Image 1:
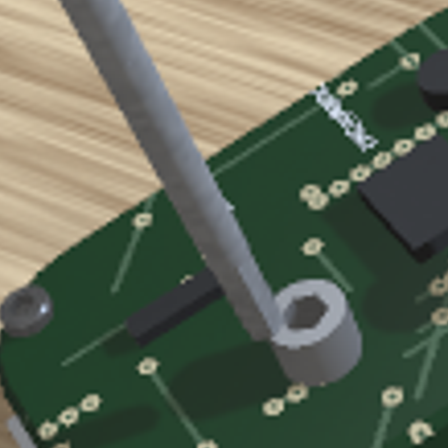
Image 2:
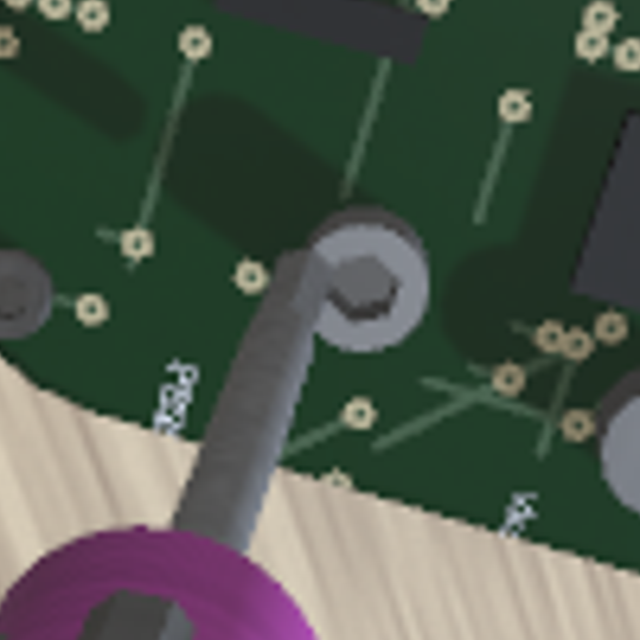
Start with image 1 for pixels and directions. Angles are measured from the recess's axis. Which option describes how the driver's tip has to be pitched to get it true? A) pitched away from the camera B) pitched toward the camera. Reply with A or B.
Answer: B
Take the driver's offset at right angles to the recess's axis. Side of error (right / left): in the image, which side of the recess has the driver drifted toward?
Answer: Left
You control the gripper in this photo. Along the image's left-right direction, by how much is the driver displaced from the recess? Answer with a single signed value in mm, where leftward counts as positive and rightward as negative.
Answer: +3.1 mm
